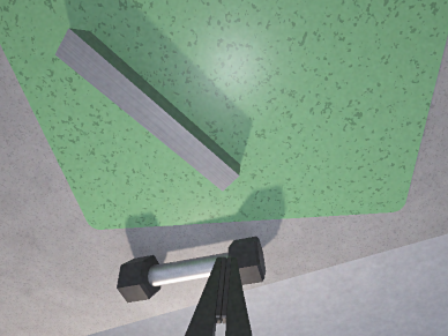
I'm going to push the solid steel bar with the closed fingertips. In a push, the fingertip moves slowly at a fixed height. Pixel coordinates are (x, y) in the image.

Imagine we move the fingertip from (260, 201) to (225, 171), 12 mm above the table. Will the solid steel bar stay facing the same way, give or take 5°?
Yes.
